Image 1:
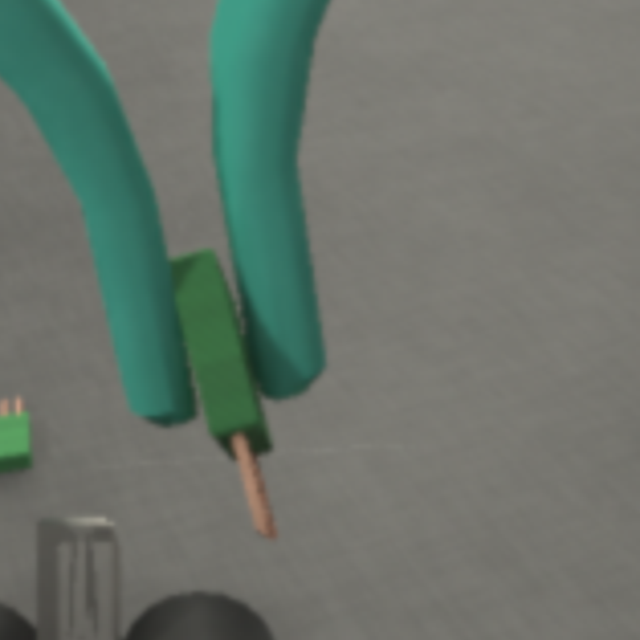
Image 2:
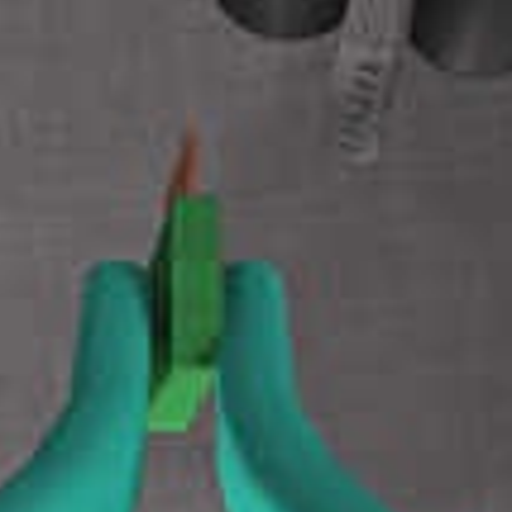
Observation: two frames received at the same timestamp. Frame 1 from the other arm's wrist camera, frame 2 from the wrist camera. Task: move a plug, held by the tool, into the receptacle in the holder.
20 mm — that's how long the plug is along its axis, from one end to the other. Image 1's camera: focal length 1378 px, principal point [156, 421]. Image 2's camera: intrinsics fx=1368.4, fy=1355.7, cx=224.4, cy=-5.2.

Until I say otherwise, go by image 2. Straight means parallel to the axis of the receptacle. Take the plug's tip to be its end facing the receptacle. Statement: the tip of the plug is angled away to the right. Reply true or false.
false

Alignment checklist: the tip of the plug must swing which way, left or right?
right

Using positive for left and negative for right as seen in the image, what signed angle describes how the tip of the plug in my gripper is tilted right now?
13°

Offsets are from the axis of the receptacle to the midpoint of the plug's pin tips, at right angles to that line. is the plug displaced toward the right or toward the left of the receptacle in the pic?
toward the left

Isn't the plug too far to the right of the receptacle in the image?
No

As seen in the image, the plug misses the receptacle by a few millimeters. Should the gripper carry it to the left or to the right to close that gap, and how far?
To the right, 12.5 mm

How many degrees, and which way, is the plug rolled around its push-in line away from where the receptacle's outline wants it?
9° clockwise.

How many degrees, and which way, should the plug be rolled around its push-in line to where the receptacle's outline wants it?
9° counterclockwise.

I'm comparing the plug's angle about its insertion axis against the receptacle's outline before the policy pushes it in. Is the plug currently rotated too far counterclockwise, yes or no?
No.

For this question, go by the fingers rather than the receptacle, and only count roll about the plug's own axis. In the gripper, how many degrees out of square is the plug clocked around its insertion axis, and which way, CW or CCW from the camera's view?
9° CW

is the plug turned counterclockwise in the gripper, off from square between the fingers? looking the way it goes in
no

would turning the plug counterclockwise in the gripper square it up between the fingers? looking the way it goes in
yes

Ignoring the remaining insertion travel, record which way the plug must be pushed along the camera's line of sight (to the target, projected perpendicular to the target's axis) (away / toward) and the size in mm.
Toward, 13.3 mm
